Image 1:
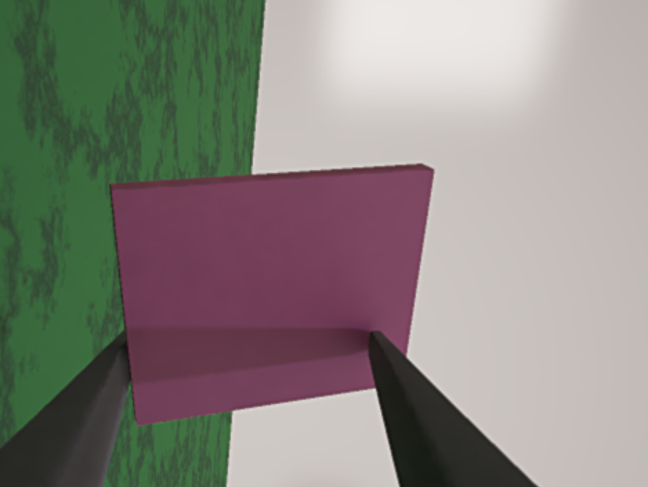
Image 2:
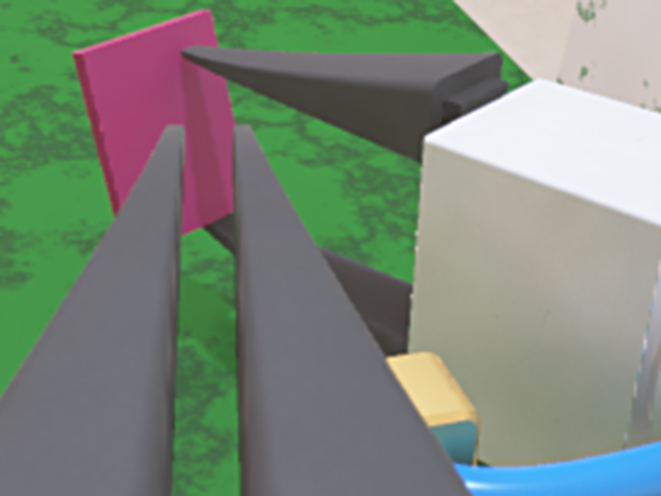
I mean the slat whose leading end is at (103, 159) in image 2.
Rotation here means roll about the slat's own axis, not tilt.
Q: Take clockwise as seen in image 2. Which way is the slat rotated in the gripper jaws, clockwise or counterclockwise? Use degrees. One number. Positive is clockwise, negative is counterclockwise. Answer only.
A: -16
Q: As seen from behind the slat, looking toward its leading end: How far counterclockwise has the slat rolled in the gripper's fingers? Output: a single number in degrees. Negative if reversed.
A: -16
